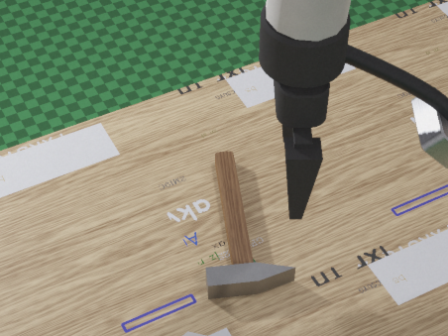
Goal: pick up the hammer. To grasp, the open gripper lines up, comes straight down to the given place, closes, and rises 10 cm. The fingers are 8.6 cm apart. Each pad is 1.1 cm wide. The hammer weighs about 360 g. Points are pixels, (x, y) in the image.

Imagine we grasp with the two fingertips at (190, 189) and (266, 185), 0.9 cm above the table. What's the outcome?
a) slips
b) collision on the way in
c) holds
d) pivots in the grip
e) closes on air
d
